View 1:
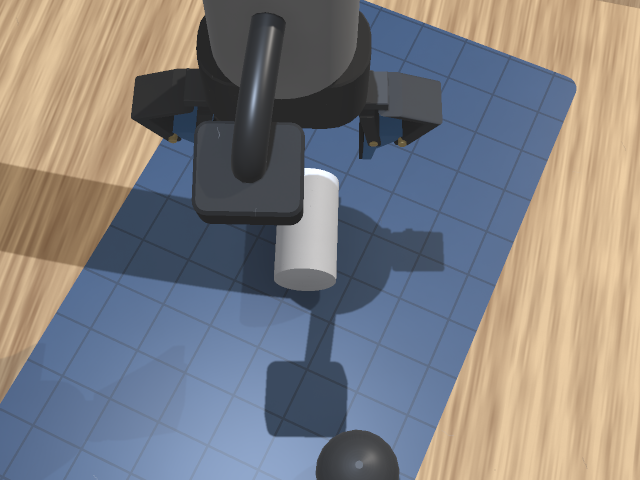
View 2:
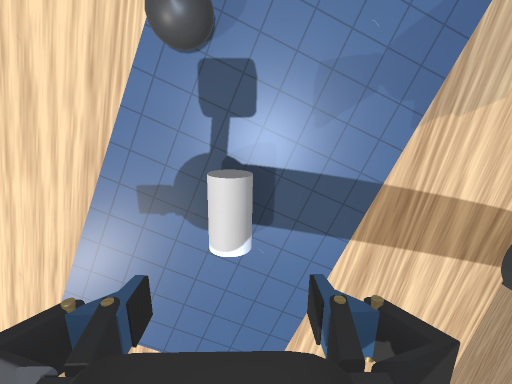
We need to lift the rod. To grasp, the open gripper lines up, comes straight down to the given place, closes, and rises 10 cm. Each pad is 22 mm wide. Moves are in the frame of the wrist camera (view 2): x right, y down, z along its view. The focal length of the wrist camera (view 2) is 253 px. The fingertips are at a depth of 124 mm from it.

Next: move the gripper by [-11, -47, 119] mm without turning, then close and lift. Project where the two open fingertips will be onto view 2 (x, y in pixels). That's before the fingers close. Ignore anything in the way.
[191, 195] and [271, 195]

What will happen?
It's held firmly, and lifts cleanly.

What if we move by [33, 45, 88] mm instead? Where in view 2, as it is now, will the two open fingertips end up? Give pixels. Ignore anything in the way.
[234, 306] and [326, 305]

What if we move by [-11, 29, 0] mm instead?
[128, 354] and [286, 352]
